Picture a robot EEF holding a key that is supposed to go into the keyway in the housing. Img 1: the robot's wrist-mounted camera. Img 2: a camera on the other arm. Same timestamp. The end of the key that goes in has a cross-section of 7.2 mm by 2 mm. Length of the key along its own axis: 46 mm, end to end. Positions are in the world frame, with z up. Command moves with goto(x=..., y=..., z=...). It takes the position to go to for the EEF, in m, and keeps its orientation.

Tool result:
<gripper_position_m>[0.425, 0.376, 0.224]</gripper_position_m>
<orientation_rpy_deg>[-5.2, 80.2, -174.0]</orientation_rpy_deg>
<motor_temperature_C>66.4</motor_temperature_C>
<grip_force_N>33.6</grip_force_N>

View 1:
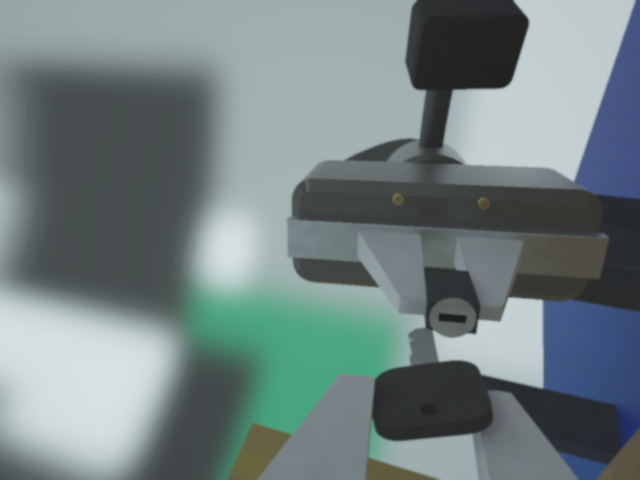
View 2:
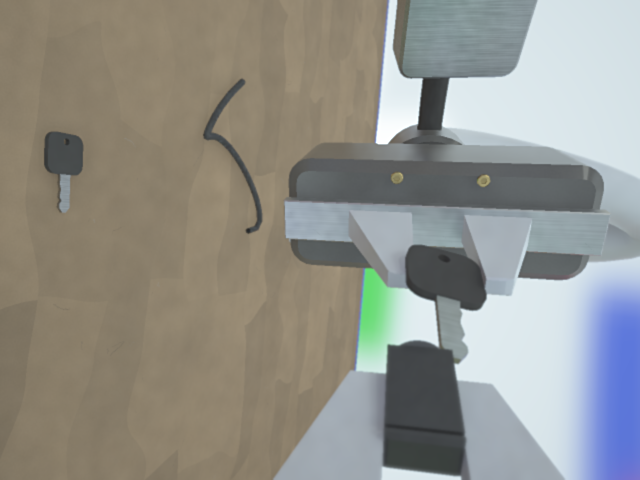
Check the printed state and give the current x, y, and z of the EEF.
[0.425, 0.376, 0.224]

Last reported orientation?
[-5.2, 80.2, -174.0]
